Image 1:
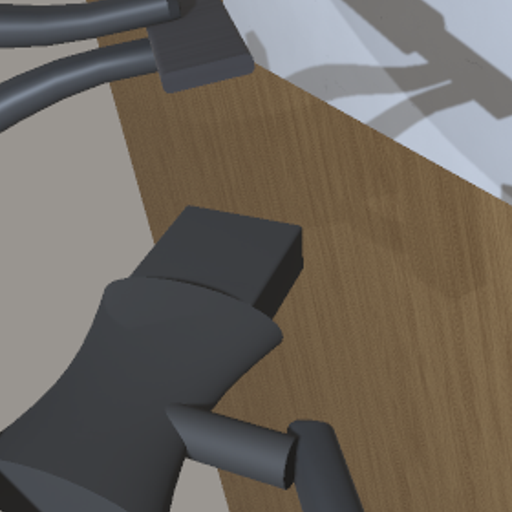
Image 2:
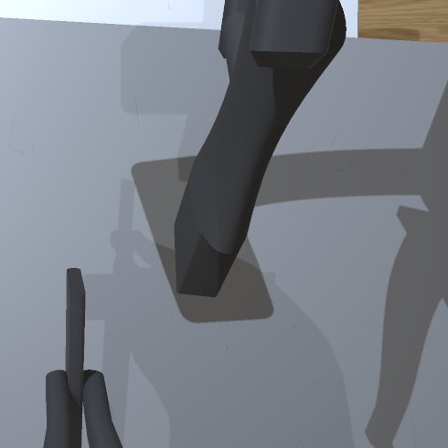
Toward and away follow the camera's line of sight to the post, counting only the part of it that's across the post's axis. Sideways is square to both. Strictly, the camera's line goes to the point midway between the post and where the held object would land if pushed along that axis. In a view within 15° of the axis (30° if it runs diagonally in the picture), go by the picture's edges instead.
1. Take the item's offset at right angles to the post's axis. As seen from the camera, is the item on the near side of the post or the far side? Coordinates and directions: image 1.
far
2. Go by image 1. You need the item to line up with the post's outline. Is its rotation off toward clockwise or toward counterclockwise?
It's off toward clockwise.
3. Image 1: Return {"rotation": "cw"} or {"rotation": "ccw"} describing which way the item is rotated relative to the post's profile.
{"rotation": "cw"}
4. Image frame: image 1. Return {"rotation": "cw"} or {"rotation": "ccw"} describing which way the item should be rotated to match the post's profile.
{"rotation": "ccw"}
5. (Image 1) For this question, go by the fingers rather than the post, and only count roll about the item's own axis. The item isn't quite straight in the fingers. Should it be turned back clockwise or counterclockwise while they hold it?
It should be turned back clockwise, 8 degrees.
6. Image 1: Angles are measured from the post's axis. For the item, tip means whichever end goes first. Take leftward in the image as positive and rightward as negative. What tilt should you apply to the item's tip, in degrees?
31°
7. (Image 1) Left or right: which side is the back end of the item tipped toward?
Left
